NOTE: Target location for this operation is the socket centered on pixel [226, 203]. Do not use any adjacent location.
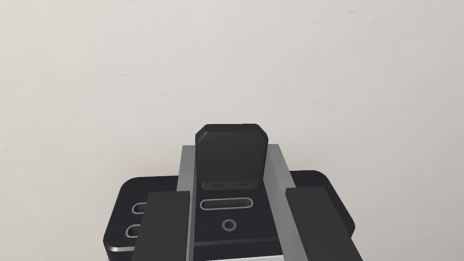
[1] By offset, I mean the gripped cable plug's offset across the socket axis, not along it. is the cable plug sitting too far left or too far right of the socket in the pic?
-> too far right
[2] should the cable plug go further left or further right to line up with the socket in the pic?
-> further left
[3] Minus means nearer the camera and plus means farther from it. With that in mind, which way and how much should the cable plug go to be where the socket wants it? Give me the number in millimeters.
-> +8.4 mm
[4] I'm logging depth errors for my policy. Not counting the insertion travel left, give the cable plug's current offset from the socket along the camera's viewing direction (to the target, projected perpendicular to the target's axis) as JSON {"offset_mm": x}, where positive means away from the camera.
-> {"offset_mm": -8.4}
